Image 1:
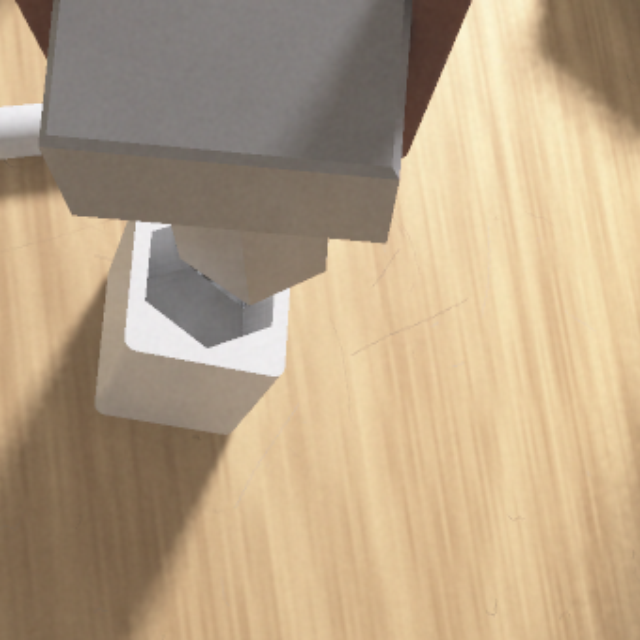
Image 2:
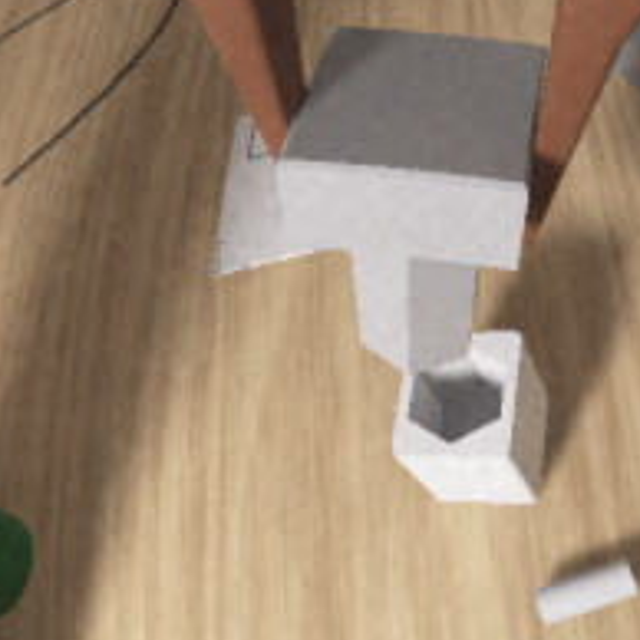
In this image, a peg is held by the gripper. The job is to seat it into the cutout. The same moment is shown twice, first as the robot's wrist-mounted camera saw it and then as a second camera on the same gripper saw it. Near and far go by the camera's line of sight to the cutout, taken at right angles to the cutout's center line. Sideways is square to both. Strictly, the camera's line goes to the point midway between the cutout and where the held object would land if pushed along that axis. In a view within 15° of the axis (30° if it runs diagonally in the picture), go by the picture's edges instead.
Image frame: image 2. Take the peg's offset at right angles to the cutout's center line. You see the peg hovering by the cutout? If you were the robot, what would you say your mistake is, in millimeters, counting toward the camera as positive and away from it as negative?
-3.2 mm

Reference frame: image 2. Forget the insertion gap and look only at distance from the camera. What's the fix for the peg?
Move it toward the camera.

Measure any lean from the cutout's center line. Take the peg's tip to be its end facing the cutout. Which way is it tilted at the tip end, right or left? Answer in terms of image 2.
left
